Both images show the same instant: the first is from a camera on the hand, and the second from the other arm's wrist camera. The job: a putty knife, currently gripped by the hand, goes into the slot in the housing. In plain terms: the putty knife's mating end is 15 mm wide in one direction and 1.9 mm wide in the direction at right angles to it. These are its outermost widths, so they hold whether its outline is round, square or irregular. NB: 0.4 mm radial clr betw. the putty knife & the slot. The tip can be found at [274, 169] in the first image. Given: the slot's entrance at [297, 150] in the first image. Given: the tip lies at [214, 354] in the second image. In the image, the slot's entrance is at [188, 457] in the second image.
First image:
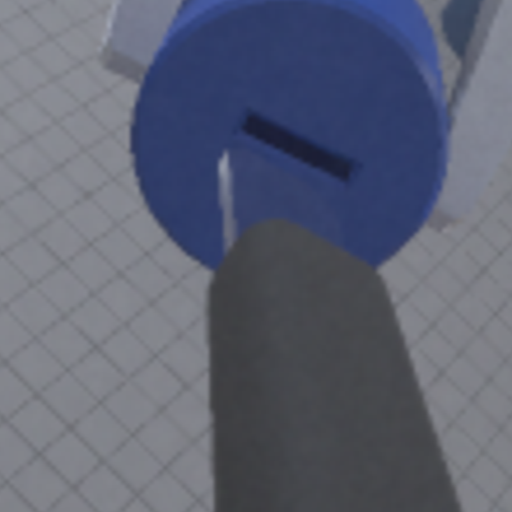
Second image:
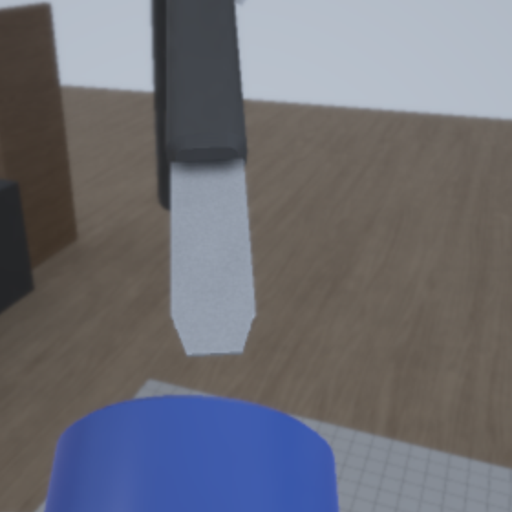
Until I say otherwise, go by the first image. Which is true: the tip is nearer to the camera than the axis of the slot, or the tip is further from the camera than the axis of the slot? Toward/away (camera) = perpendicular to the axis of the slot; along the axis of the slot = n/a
nearer
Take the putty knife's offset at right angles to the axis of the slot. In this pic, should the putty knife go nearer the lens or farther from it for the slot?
Farther
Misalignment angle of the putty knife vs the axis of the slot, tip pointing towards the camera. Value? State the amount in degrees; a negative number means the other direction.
-4
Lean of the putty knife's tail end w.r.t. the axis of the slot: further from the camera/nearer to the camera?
nearer
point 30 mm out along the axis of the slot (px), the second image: [197, 304]
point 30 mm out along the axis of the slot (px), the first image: [286, 231]
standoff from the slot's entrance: 18.0 mm
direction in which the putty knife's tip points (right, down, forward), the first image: [-0.14, -0.20, 0.97]
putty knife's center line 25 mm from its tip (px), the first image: [285, 232]
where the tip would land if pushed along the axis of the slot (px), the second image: [211, 453]
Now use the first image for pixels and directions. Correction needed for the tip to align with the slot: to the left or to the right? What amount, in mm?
2.6 mm right
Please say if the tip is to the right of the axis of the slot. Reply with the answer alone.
no
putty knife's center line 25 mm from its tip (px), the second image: [210, 236]
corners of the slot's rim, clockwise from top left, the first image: [249, 115], [354, 167], [345, 184], [239, 132]
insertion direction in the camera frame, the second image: [-0.04, 0.79, -0.61]
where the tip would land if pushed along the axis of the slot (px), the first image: [281, 125]
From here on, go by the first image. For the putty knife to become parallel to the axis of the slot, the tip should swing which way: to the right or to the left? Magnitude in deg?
6° right
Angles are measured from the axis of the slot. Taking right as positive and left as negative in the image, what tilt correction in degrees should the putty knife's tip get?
6°
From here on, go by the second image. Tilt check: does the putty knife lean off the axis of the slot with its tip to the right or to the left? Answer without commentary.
right
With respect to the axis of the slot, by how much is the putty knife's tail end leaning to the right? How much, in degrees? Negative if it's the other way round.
-4
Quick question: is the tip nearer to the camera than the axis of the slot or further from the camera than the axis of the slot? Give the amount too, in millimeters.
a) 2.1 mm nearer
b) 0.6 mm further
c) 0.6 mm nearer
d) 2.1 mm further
a
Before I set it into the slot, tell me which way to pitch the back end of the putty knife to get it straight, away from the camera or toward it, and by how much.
Away from the camera by 6°
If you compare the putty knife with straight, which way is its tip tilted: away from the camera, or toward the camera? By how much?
Away from the camera, 6 degrees
